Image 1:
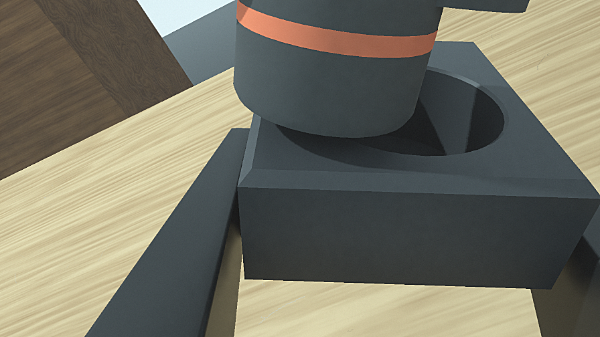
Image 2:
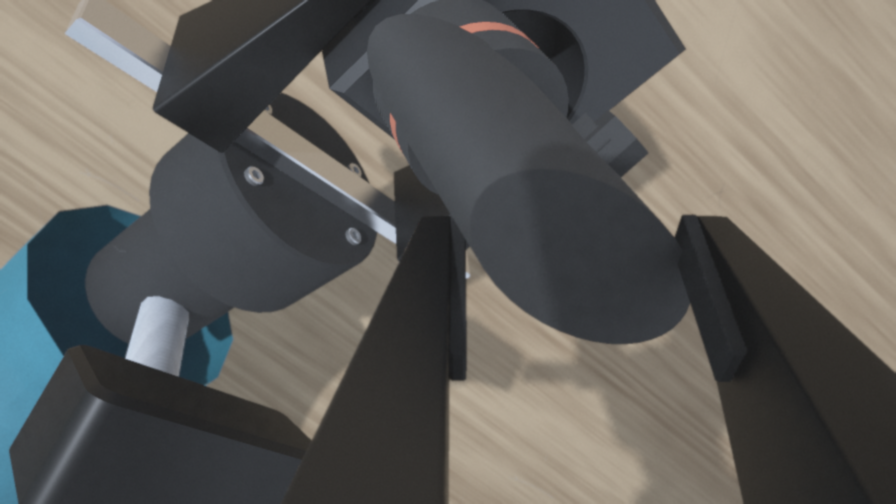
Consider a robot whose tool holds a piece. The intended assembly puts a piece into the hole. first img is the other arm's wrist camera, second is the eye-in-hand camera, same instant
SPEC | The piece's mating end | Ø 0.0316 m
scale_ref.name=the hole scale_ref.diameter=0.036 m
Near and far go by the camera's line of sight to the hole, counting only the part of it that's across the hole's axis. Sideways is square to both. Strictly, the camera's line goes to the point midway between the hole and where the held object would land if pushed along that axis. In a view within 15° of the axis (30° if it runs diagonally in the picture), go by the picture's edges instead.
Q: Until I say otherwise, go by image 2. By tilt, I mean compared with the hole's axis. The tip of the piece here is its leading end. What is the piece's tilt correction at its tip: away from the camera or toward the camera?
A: The tip needs 4° away from the camera.

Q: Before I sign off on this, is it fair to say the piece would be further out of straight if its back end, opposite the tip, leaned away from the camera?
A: Yes

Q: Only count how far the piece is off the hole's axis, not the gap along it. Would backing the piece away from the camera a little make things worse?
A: No

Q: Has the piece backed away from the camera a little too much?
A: No

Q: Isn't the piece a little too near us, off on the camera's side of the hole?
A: Yes

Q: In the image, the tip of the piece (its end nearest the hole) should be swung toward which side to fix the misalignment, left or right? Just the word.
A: right

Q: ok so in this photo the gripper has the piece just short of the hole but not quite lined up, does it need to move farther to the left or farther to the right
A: farther to the right

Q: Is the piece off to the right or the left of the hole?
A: It's off to the left.

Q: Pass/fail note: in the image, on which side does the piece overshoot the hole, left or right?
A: Left
